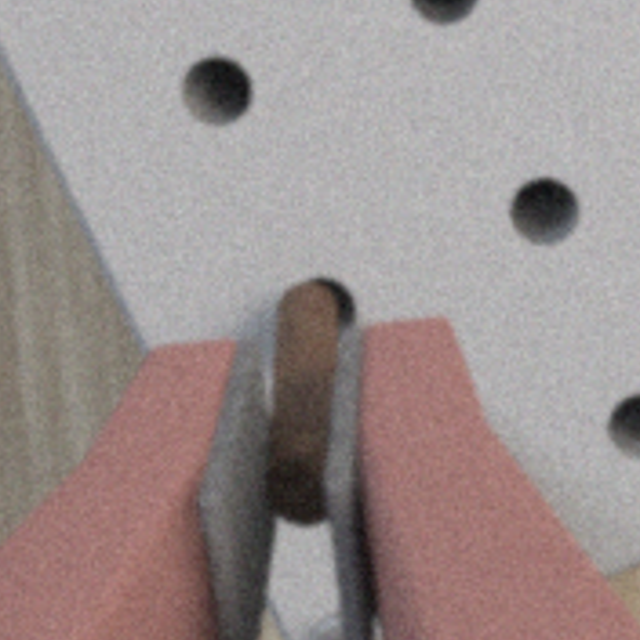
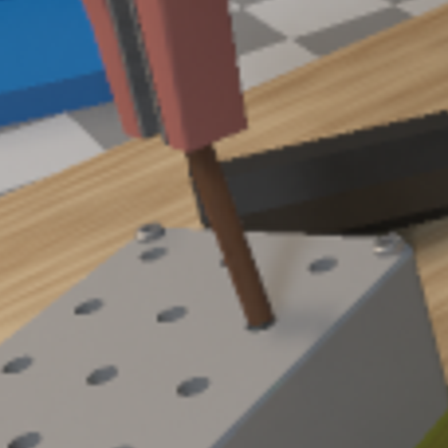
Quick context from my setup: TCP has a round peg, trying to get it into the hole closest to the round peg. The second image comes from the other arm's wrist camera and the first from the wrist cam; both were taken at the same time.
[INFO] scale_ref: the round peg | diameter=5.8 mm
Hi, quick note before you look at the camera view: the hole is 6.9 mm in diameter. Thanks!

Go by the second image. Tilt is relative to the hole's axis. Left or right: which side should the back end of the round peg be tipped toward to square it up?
Right

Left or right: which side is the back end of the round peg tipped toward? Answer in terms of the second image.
Left

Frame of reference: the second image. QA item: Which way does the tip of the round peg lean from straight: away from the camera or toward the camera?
The tip leans 3° toward the camera.

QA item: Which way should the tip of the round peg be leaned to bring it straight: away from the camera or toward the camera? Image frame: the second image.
The tip should be leaned 3° away from the camera.

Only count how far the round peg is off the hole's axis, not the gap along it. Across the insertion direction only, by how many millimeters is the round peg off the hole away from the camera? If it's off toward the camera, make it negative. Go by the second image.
-1.4 mm
